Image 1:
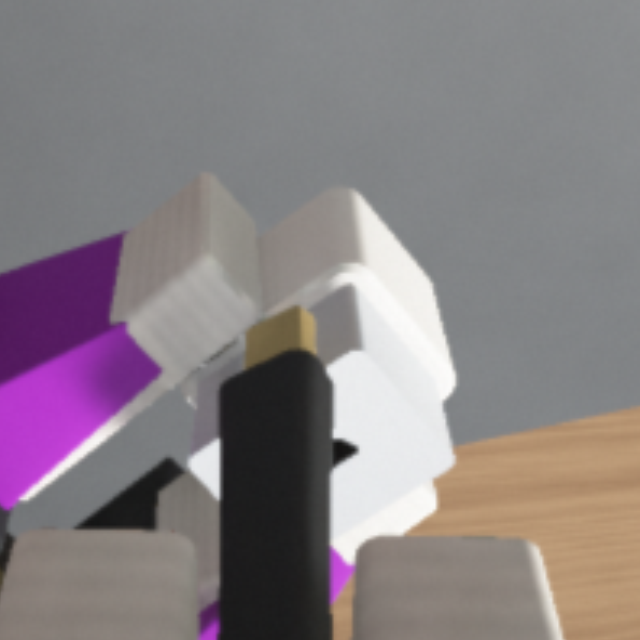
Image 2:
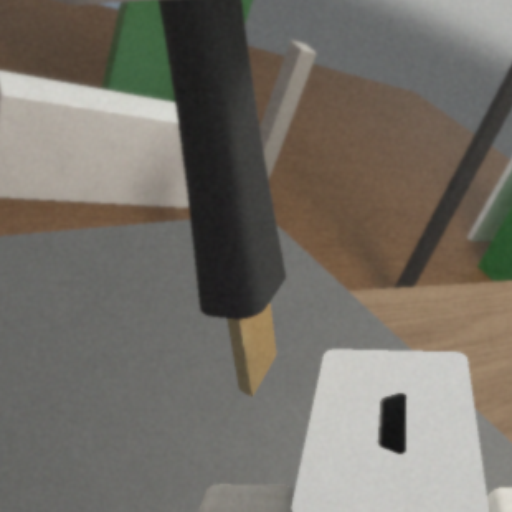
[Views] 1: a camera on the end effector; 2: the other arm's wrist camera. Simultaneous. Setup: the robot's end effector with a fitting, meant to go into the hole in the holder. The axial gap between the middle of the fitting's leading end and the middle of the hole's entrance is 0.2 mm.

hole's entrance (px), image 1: [321, 462]
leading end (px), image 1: [276, 323]
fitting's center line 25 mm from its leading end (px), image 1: [275, 603]
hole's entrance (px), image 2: [392, 421]
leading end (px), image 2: [257, 374]
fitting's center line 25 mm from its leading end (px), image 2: [211, 63]
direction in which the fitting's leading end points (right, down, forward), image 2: [0.02, 0.90, 0.44]
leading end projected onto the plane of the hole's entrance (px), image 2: [257, 375]
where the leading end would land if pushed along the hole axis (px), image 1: [276, 322]

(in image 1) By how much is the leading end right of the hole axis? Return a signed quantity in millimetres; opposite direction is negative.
-2.9

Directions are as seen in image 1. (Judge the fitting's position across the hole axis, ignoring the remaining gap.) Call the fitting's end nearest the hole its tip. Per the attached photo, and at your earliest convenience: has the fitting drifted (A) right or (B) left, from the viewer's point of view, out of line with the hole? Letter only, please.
B

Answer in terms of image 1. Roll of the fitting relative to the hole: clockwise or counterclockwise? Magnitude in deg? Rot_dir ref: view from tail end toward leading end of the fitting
clockwise, 9°

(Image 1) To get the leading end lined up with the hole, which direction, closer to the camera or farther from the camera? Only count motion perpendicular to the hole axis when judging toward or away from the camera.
farther

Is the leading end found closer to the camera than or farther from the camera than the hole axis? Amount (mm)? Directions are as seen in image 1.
closer, 11.8 mm
